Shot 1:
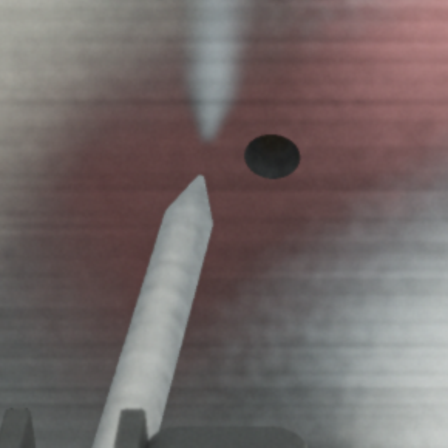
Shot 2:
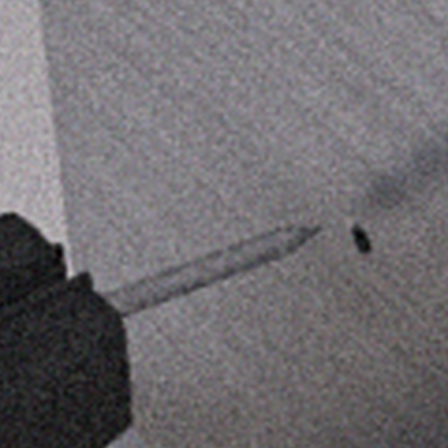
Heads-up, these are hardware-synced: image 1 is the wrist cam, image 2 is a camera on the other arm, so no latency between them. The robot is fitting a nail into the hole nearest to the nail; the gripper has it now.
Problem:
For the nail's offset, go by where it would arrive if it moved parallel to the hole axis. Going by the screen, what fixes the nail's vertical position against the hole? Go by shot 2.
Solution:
Bring it lower
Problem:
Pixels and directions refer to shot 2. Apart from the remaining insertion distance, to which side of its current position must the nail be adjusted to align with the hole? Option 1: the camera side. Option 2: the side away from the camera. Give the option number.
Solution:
1
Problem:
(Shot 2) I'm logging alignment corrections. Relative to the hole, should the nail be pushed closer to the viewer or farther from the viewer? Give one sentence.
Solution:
It should be pushed closer to the viewer.
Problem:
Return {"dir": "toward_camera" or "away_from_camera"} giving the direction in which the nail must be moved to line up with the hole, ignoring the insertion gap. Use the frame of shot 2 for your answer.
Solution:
{"dir": "toward_camera"}
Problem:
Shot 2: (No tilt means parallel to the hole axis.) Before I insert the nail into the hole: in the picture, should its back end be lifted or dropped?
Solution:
Dropped
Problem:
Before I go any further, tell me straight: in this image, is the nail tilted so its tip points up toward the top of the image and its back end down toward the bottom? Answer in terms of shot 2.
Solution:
No
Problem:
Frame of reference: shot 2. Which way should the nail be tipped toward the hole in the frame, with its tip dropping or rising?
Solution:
rising
